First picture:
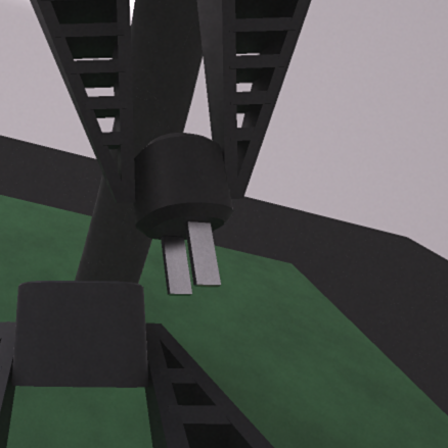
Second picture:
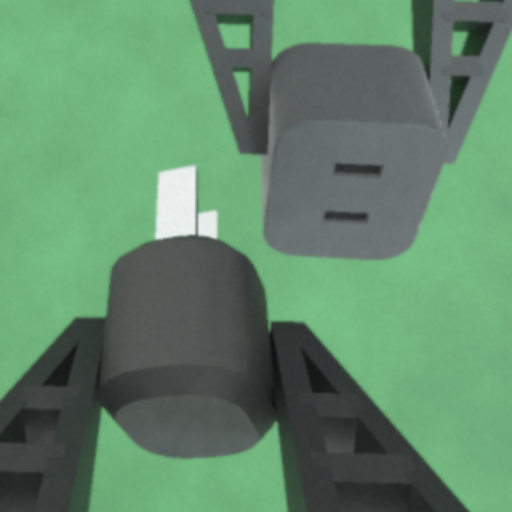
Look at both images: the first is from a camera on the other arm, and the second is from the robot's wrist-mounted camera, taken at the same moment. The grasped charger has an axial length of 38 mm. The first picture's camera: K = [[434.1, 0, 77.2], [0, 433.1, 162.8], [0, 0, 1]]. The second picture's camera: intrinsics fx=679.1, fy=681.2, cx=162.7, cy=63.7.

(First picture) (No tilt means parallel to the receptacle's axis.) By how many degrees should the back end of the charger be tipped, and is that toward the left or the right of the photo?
3°, toward the right.

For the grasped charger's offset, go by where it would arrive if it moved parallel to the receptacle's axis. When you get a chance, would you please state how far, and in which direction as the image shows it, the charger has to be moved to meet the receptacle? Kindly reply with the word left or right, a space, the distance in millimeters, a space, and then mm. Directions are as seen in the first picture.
left 27 mm

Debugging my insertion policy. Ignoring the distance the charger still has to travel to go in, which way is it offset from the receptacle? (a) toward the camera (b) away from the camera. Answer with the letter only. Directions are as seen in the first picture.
b
